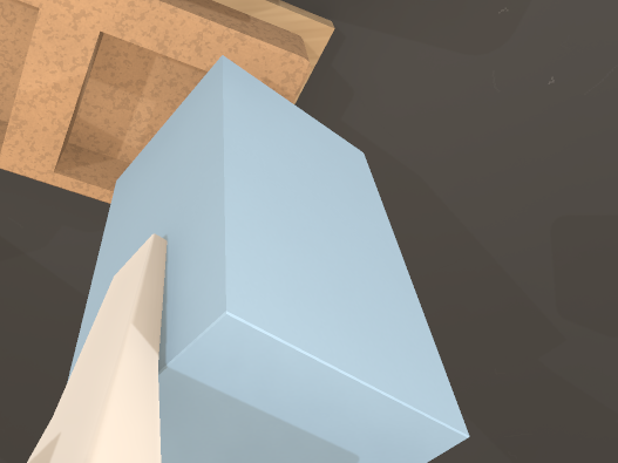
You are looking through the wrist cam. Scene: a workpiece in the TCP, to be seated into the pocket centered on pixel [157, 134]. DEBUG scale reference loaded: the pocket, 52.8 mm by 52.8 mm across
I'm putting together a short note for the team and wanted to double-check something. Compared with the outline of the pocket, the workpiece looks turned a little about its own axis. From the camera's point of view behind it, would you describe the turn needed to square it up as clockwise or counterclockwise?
Counterclockwise
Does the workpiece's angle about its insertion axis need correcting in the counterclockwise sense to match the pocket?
Yes.
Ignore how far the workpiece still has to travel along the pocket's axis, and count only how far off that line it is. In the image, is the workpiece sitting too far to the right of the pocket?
Yes
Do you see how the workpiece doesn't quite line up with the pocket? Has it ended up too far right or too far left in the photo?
It's ended up too far right.
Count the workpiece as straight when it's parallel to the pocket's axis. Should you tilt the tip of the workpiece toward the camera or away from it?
away
